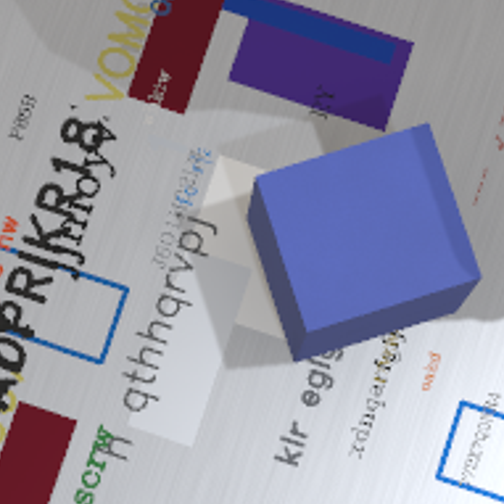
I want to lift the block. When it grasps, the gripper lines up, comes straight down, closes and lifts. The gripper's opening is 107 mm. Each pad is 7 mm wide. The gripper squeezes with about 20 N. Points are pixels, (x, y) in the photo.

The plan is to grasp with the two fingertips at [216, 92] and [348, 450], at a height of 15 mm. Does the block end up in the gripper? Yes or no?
Yes
